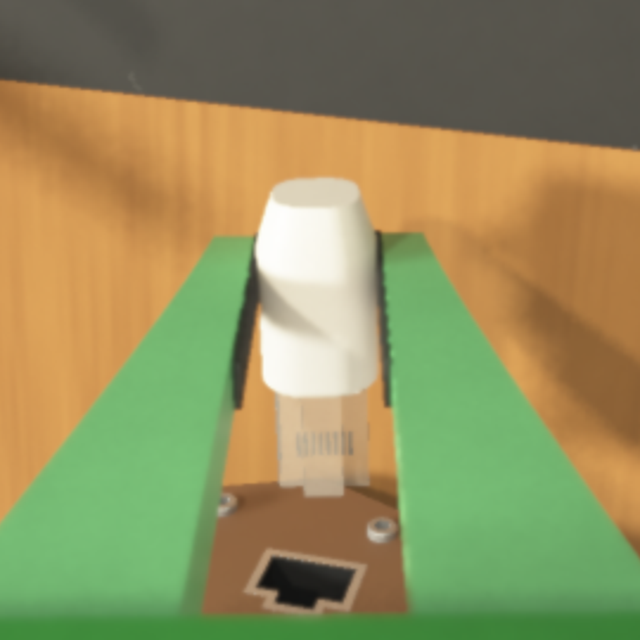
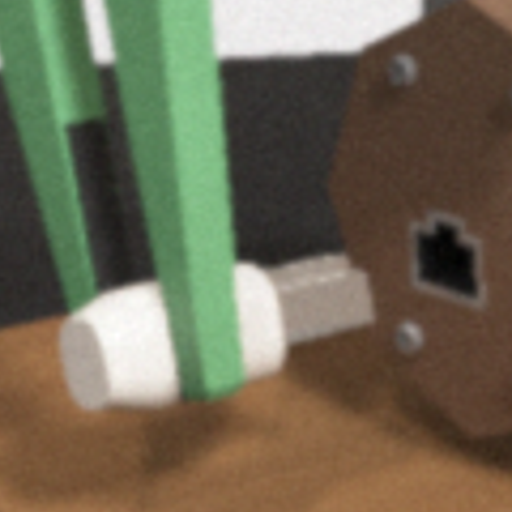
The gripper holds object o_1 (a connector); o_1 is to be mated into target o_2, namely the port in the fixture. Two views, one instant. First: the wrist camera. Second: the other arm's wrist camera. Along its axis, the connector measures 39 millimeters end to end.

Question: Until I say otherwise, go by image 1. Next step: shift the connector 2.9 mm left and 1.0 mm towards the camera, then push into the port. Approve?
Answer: No. Roll the connector 15° clockwise, as seen from its back end. Then make that move, and slide it straight in.

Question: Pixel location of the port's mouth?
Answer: (306,578)

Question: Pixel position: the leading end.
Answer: (324,472)

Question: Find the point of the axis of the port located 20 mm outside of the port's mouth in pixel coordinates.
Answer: (301,447)

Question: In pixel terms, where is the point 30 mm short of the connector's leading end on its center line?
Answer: (317,261)

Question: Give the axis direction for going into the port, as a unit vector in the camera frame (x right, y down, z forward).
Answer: [0.03, 0.96, 0.28]

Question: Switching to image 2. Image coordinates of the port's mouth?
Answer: (446,264)

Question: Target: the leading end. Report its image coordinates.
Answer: (344,297)

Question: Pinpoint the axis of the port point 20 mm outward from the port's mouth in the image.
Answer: (328,294)

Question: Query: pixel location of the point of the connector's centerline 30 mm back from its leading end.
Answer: (149,347)

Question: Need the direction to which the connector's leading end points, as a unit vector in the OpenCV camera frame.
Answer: [0.79, -0.13, 0.60]

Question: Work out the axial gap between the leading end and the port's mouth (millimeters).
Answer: 15.5 mm

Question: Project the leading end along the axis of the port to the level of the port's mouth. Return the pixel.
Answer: (434,273)

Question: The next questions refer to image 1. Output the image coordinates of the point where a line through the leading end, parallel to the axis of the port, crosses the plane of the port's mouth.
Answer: (328,573)

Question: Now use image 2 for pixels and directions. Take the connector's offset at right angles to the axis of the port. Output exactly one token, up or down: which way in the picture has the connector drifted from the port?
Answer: down

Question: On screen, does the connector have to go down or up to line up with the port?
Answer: Up
